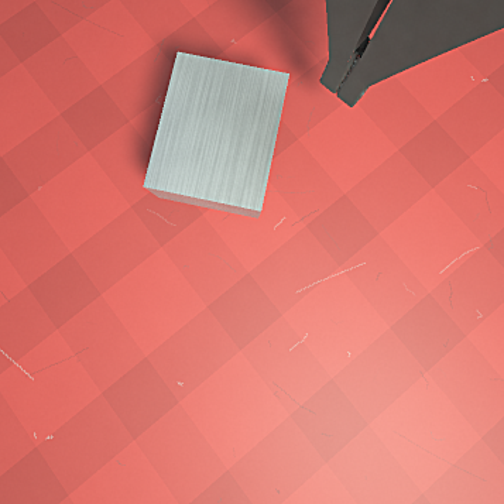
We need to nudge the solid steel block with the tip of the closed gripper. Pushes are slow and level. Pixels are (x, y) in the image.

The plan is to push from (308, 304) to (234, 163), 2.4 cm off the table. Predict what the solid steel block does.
It slides along with almost no turn.
